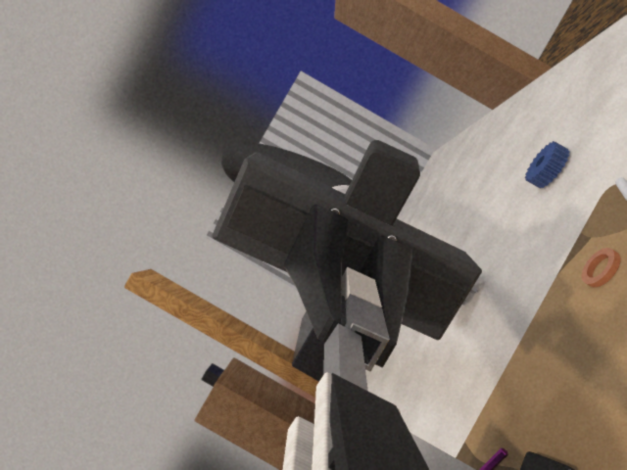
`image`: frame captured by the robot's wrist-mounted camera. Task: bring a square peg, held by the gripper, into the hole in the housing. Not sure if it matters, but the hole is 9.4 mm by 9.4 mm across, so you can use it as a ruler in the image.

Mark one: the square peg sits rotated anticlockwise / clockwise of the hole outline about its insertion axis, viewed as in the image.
clockwise
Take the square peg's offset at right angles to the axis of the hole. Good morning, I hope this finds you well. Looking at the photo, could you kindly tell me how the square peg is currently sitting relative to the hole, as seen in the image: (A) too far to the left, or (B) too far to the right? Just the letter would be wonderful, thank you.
A
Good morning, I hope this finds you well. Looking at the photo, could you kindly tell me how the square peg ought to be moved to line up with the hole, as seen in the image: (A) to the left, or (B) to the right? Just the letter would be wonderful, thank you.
B
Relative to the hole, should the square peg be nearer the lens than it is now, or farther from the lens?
Farther
